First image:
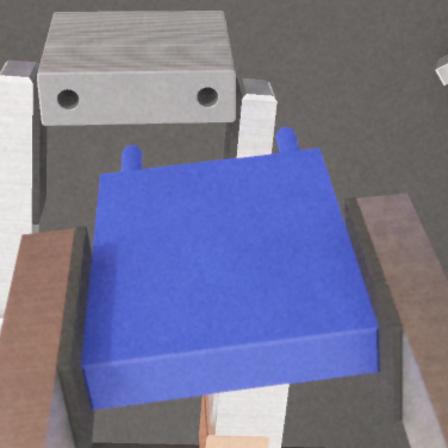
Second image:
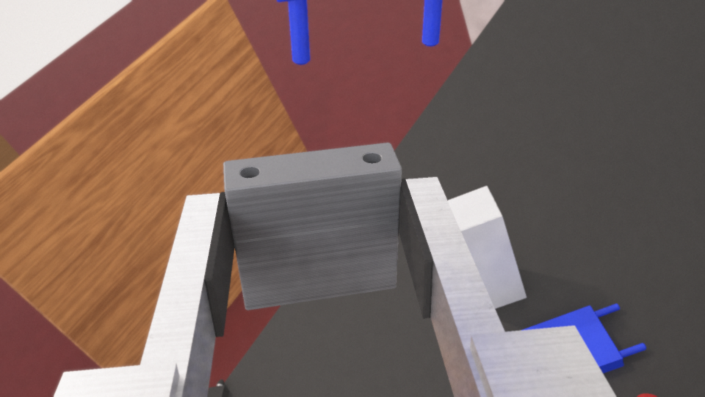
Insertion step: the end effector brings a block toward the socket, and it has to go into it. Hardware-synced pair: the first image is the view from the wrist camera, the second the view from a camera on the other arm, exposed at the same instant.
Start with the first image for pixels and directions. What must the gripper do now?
Turn the block 6° clockwise, as seen from its back end. Move the block 14.6 mm to the left and 1.6 mm away from the viewer. Then slide it straight in.
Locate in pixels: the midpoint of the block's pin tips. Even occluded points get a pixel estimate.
(209, 143)
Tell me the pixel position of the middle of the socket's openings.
(138, 98)
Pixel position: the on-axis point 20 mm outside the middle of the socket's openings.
(137, 136)
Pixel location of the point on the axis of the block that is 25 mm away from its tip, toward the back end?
(215, 203)
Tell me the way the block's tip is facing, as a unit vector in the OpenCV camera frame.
[-0.11, -0.52, 0.85]
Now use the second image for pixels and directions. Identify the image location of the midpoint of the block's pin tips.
(367, 52)
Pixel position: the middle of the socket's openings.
(311, 164)
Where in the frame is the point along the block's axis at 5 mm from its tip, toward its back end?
(367, 32)
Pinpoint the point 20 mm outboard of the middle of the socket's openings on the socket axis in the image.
(307, 93)
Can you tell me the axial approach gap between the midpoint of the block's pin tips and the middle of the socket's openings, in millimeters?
27.9
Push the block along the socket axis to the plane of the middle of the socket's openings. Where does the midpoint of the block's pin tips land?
(367, 154)
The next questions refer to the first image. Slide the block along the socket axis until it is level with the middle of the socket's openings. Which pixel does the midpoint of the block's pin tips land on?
(203, 90)
